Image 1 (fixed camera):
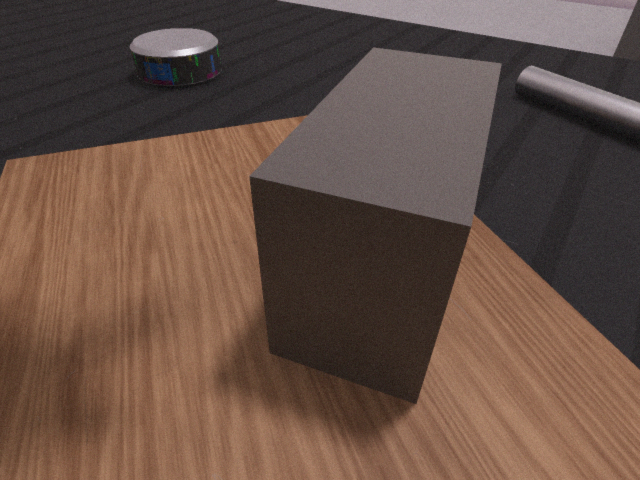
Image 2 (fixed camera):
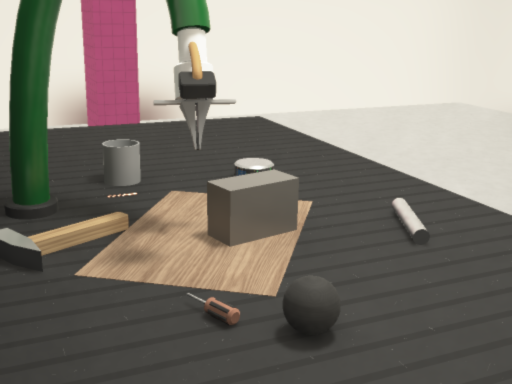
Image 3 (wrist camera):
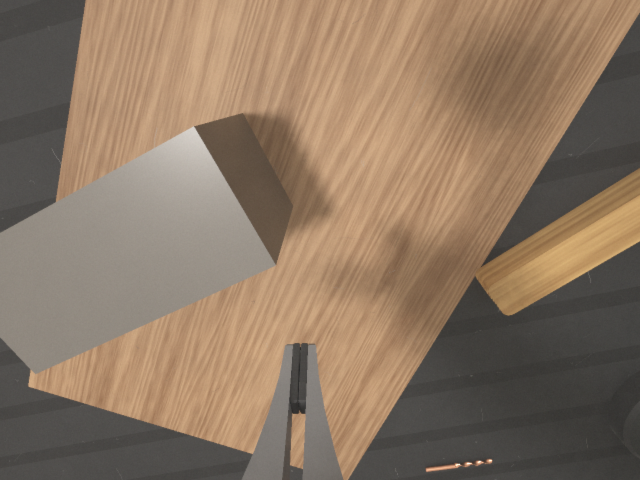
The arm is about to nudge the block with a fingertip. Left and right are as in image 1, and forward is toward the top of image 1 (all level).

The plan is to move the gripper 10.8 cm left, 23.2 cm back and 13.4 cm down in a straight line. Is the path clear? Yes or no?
No
